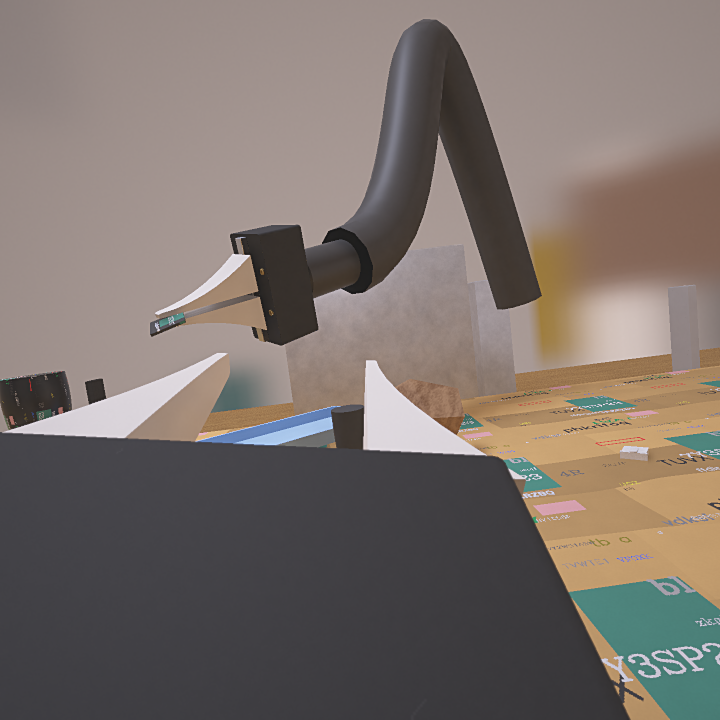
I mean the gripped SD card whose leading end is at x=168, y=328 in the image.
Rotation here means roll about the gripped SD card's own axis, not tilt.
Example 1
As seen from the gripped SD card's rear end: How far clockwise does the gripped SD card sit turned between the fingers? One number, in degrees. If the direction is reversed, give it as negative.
+10.5
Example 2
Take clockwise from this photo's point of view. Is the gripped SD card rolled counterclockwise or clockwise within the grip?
Counterclockwise
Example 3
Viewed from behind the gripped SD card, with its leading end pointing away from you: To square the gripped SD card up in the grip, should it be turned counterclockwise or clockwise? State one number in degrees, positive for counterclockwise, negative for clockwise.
+10.5
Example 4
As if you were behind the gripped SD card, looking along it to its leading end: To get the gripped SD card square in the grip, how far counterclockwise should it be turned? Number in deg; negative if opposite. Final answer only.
+10.5
